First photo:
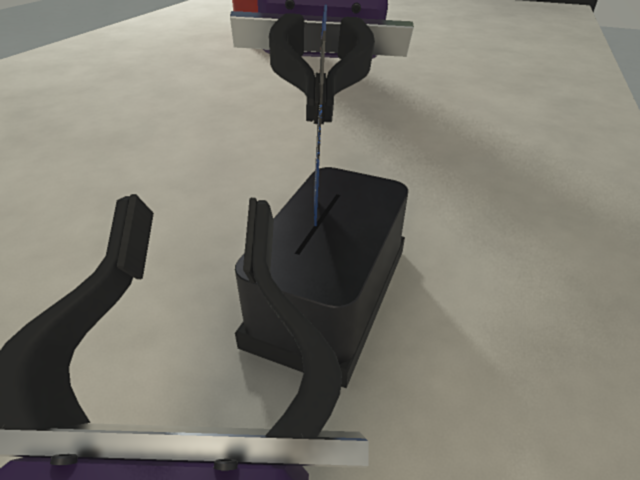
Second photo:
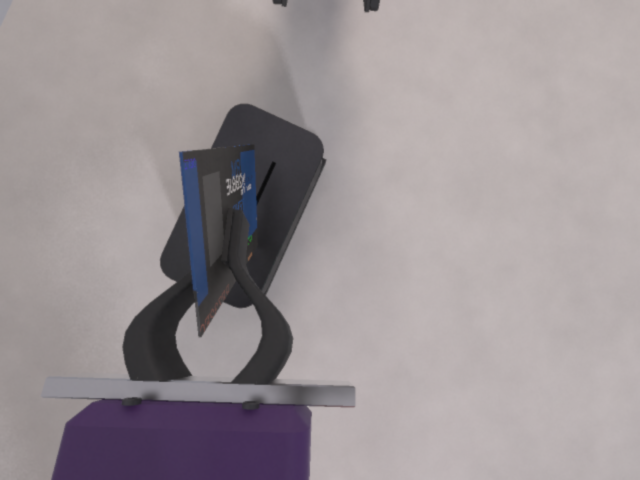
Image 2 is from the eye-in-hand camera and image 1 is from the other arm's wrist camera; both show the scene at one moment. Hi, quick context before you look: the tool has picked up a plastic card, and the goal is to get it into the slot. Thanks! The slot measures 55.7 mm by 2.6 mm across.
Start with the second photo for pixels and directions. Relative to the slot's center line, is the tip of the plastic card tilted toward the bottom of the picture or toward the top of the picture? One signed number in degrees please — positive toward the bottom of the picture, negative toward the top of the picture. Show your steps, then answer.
Tip at (255,197)
50 mm back along its center line: (228,220)
If it were straight, that would be at (234,176)
The difference has a component of 43.1 px toward the bottom of the picture
At about 2.63 px/mm, that's 43.1 / 2.63 = 16.4 mm
Its tail end leans asin(16.4 / 50) = 19° that way, so its tip points toward the top of the picture
Final answer: -19

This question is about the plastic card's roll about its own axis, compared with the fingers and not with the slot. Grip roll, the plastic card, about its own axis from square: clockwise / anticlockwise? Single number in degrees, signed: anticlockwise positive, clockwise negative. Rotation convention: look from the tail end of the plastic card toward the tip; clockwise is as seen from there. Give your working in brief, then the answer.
Across its tip, its midline runs from (253,147) to (257,242)
Square in the fingers, that would run from (253,147) to (257,242)
So it's rolled about 0°
Final answer: 0

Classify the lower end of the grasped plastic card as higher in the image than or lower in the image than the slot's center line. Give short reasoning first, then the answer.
Tip at (255,197), slot at (254,206)
Gap along the axis ≈ 10.3 mm
Pushed straight in, it lands at (258,200)
Its miss has a component of 6.5 px toward the top of the picture
Scale that way ≈ 1.77 px/mm
Offset = 6.5 / 1.77 = 3.7 mm
Final answer: higher

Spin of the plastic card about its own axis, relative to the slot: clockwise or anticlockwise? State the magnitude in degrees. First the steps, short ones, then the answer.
Across its tip, its midline runs from (253,147) to (257,242)
Matched to the slot, that would run from (273,151) to (238,238)
So it's rolled about 23° anticlockwise
Final answer: anticlockwise, 23 deg

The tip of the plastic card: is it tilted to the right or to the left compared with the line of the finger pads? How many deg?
0 deg
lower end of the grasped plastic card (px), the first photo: (315,209)
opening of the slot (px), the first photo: (319,221)
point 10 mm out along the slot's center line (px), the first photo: (319,205)
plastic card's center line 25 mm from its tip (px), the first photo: (317,158)
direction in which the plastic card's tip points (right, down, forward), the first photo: [-0.05, 0.94, 0.34]
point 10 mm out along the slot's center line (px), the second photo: (250,204)
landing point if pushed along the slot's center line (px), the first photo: (315,226)
